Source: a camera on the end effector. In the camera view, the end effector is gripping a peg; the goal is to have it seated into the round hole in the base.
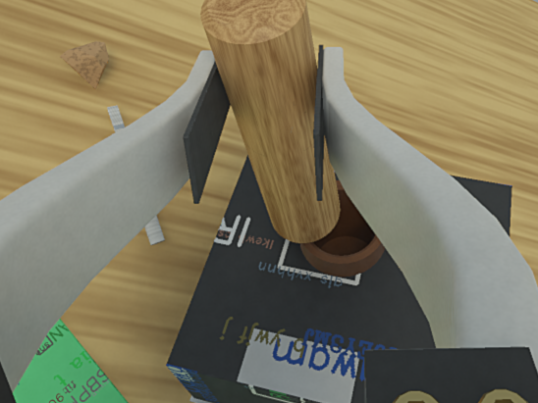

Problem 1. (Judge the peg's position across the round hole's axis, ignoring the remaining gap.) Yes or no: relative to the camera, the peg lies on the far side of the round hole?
Yes

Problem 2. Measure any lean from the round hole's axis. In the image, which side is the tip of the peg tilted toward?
Right

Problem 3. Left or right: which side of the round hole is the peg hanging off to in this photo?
left

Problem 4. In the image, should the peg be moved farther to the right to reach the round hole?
Yes

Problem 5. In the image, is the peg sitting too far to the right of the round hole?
No
